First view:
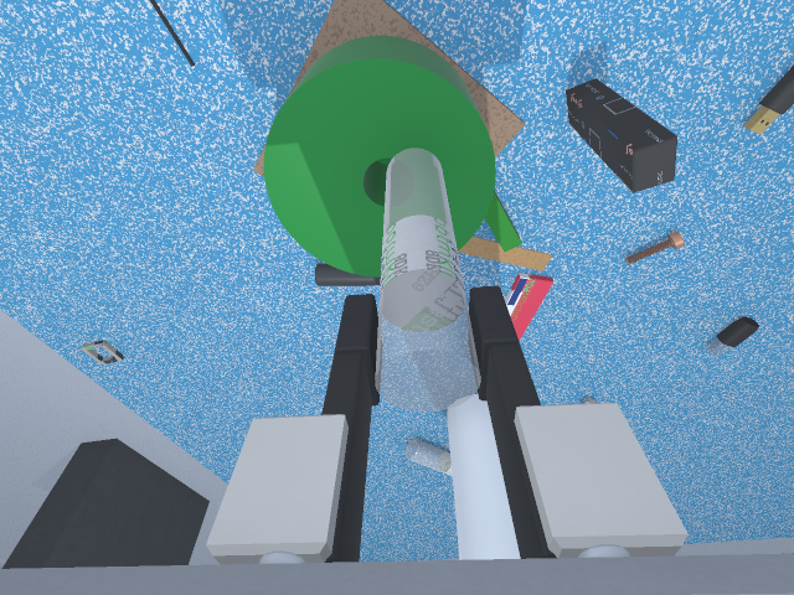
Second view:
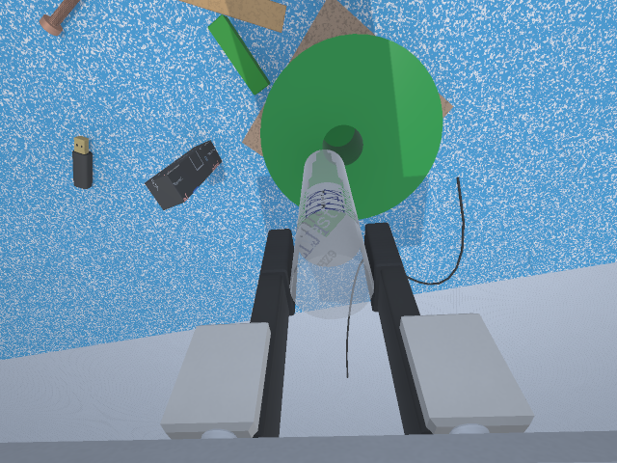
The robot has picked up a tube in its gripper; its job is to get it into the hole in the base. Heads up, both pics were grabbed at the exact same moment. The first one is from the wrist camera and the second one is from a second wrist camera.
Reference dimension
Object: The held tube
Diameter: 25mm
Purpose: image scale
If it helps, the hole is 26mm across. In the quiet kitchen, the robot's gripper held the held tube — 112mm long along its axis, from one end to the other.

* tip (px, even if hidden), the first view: x=414, y=174
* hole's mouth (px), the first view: x=389, y=183
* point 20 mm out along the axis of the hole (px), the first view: x=388, y=203
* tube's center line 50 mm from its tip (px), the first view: x=418, y=237
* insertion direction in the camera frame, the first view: [0.00, -0.68, 0.74]
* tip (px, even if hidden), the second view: x=324, y=169
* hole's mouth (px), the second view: x=342, y=146
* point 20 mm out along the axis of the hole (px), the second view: x=345, y=154
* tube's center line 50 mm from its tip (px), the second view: x=326, y=202
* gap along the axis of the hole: 13.4 mm
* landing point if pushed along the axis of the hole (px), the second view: x=323, y=162
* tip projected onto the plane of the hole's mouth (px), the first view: x=413, y=162
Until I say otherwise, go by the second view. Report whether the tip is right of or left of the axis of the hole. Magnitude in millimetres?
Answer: left, 13.7 mm
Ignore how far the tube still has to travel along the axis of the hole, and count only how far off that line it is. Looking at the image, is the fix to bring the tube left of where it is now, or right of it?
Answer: The fix is to bring it right.
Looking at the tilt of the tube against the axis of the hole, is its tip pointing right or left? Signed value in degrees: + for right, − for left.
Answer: 0
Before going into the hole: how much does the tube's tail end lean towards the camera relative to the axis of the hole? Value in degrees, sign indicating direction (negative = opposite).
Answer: 0
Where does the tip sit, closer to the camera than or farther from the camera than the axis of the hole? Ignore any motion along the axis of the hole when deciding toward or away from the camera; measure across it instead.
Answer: farther
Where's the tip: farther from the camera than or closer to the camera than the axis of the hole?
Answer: farther
